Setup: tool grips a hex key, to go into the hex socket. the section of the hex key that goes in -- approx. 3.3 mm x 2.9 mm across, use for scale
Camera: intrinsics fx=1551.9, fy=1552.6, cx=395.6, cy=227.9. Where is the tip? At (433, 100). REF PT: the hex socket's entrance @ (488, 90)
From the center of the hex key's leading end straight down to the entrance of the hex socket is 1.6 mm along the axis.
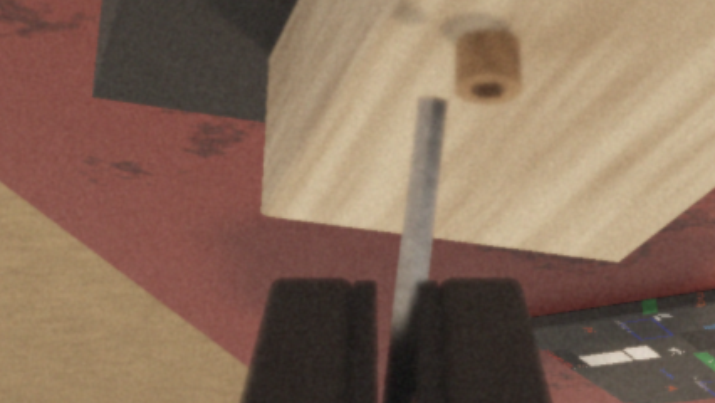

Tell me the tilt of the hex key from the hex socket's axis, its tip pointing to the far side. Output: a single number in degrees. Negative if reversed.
-11
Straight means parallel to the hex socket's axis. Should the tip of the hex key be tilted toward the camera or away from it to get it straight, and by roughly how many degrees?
Away from the camera, 11°
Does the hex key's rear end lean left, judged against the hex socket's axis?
Yes
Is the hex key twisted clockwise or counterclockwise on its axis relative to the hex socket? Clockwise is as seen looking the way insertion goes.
Counterclockwise
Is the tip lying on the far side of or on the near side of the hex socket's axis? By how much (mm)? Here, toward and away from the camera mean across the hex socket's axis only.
Near side, 1.1 mm
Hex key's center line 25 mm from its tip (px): (403, 355)
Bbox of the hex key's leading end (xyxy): [418, 95, 448, 104]
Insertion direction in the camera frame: [0.02, -0.93, 0.37]
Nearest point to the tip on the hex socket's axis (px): (488, 105)
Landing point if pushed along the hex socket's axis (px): (433, 85)
